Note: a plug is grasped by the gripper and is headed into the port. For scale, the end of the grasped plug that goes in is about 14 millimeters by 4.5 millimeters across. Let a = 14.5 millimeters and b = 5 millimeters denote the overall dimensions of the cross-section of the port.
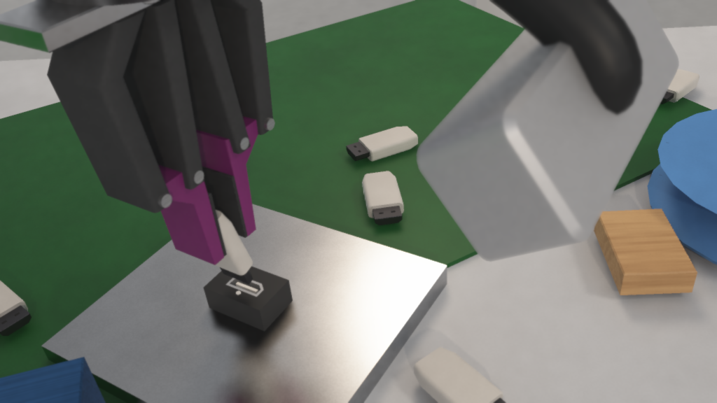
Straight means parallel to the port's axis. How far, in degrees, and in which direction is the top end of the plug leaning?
11° to the left
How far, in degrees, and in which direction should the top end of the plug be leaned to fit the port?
11° to the right
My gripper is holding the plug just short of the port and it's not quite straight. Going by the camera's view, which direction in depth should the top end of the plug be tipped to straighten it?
Away from the camera
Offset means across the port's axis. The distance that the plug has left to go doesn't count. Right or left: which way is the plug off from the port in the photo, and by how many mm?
Left, 2 mm
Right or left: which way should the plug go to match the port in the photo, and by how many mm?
Right, 2 mm
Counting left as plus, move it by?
-2 mm
